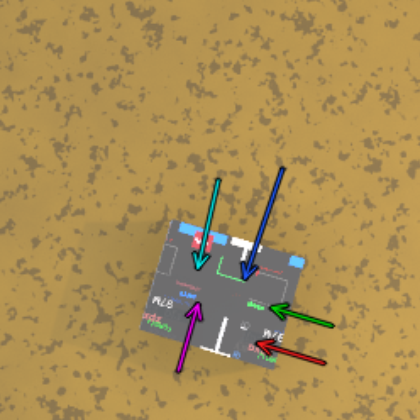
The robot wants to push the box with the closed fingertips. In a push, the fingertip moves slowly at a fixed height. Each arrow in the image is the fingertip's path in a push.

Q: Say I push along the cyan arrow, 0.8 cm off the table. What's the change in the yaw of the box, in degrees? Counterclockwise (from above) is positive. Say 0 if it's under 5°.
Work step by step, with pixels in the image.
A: The push goes from (218, 179) to (198, 267).
In the image, it goes mostly down.
The center of mass is at (220, 293).
The push's line passes left of the center of mass.
Pushing down, left of the center of mass, turns it counterclockwise.
Answer: 21
